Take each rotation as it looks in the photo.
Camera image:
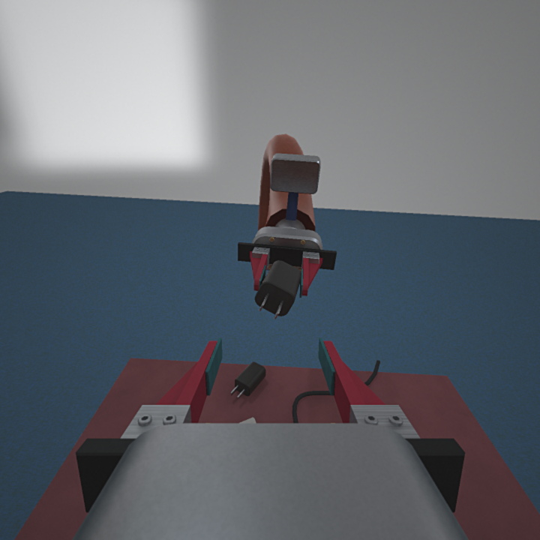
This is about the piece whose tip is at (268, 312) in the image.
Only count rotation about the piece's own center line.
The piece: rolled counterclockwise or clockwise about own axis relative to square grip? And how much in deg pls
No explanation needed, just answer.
21° clockwise

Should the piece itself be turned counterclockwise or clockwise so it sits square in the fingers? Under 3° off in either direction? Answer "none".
Counterclockwise

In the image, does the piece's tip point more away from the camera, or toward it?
Toward
